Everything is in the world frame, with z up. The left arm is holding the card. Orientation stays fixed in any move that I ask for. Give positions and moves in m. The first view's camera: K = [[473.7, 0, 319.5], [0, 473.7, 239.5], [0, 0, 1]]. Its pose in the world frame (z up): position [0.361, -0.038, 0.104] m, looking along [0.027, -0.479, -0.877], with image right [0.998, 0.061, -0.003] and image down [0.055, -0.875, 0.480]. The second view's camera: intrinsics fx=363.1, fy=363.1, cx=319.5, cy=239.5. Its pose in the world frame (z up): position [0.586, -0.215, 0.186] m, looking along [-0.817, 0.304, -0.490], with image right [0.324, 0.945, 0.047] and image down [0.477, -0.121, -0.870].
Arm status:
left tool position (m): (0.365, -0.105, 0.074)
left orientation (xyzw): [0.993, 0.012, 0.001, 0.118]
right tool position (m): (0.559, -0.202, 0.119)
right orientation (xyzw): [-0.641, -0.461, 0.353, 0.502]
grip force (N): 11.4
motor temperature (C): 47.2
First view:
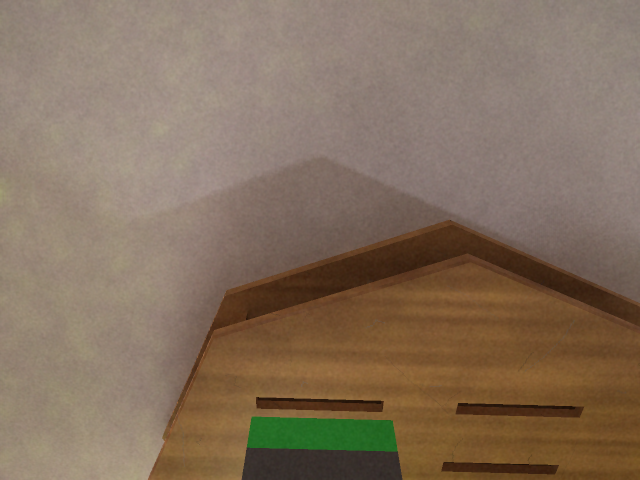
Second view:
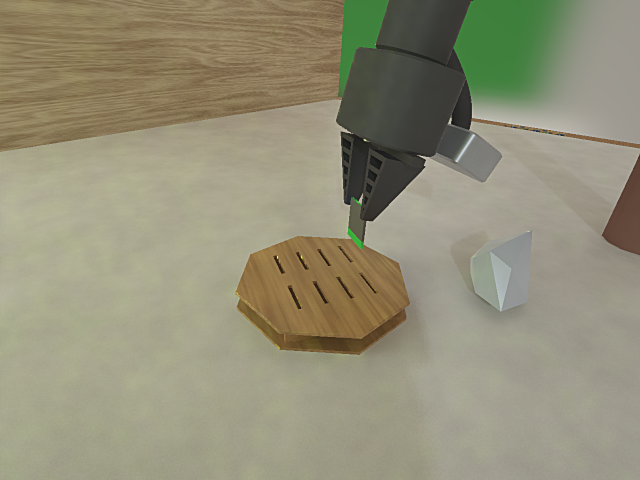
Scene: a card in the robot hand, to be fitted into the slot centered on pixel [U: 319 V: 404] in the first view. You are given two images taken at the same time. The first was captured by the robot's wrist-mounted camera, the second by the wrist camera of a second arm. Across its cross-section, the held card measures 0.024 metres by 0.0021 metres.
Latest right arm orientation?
[-0.641, -0.461, 0.353, 0.502]
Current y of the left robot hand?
-0.105
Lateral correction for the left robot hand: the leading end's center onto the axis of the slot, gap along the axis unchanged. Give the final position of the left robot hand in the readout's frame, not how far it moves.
(0.365, -0.112, 0.074)
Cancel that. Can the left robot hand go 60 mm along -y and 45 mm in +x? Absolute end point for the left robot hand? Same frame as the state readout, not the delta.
(0.410, -0.165, 0.074)
